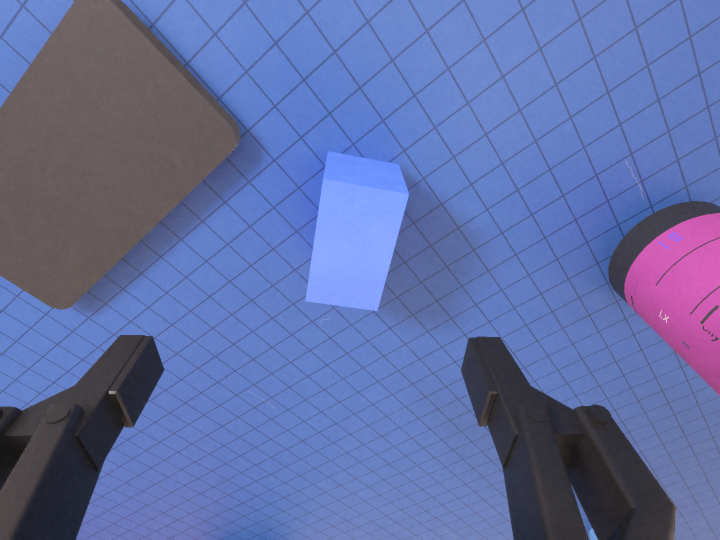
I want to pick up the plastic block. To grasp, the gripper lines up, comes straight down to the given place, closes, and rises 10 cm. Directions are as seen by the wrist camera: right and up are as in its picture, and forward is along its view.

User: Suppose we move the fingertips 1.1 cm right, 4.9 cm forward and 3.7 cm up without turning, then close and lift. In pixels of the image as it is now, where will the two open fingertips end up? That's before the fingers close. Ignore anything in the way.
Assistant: [244, 240] and [458, 243]

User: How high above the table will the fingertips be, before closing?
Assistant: 3.1 cm

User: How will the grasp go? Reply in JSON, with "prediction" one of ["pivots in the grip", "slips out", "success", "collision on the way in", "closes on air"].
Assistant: {"prediction": "success"}
